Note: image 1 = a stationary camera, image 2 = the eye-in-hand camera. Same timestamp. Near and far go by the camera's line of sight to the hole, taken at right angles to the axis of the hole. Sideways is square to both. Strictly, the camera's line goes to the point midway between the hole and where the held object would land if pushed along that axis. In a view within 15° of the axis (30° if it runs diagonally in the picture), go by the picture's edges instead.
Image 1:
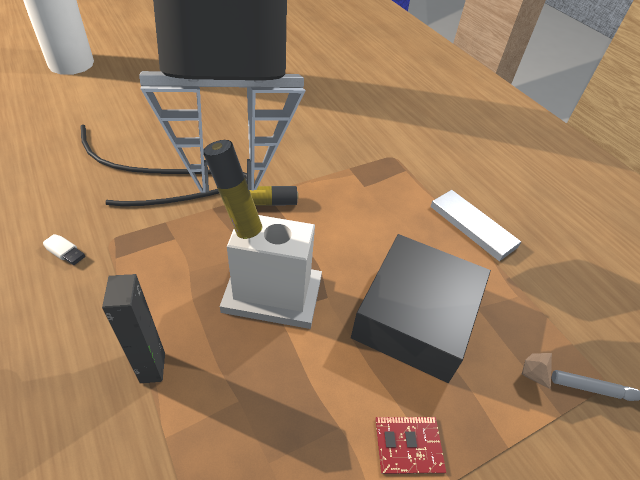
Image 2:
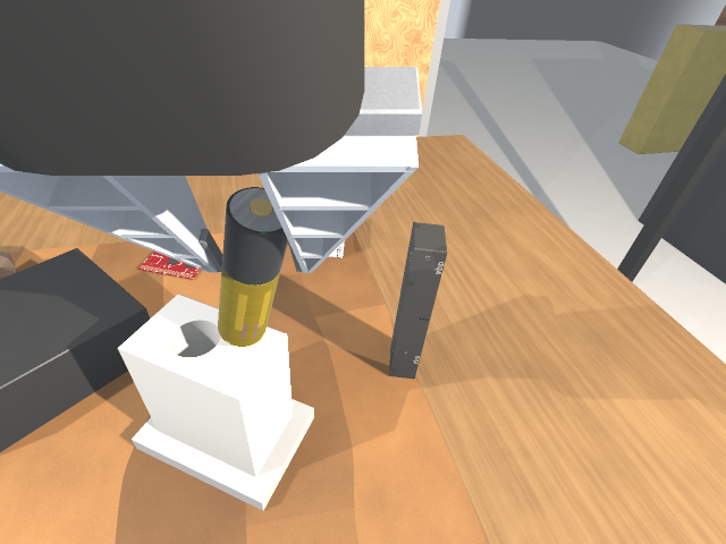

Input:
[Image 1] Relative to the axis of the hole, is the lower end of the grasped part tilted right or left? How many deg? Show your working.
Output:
Lower end at (249, 230)
50 mm back along its center line: (225, 168)
If it were straight, that would be at (246, 174)
The difference has a component of 20.7 px left
At about 1.67 px/mm, that's 20.7 / 1.67 = 12.4 mm
Its upper end leans asin(12.4 / 50) = 14° that way, so its lower end points right
=> Right, 14 degrees
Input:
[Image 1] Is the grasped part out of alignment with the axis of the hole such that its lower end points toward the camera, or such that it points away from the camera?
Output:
Toward
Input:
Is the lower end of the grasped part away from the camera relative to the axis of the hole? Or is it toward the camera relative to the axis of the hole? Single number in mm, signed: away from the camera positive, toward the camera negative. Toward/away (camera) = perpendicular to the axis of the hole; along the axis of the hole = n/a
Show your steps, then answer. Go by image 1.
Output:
Image 1: lower end at (249, 230), hole at (277, 233)
Image 2: lower end at (242, 326), hole at (195, 338)
Let g be the gap along the axis, d the offset away from image 1's camera, and s the offset to the right in image 1
s ≈ -19.2 mm
In image 1 it looks 2.4 mm out along the axis: 0.67 g + 0.74 d + 0.03 s = 2.4
In image 2 it looks -0.9 mm out along the axis: 0.68 g - 0.6 d + 0.41 s = -0.9
Solving: g = 7.7 mm, d = -2.9 mm
=> -2.9
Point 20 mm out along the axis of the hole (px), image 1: (277, 213)
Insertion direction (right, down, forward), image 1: [-0.07, 0.66, 0.75]
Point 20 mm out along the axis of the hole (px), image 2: (185, 302)
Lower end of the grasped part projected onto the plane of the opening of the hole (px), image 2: (244, 339)
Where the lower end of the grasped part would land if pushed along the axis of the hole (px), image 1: (250, 237)
